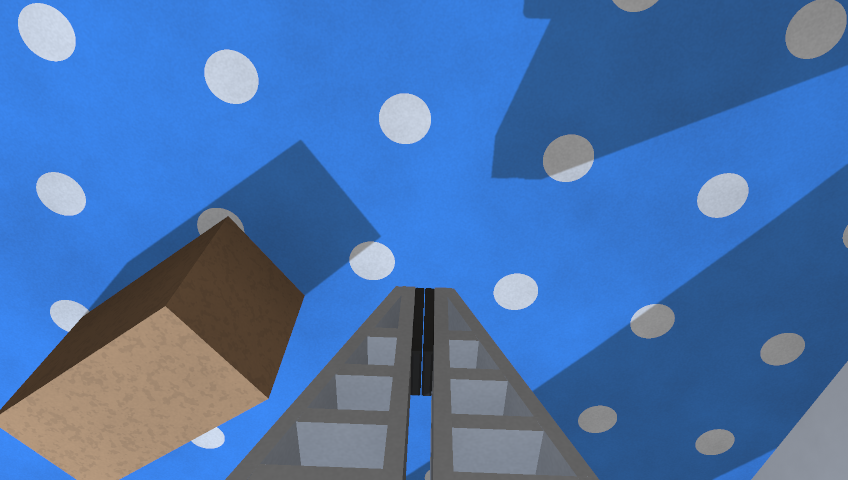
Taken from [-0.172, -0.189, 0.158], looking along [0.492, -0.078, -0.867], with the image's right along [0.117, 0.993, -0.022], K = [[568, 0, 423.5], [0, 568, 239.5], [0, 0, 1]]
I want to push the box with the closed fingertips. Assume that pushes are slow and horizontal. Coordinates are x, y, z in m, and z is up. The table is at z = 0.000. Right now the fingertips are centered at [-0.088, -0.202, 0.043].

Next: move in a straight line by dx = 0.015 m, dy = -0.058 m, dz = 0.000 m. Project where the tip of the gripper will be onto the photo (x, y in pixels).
[217, 370]

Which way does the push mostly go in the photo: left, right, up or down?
left

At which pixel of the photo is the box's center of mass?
[162, 352]

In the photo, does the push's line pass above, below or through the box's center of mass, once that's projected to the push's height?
Through it

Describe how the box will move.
It slides along with almost no turn.
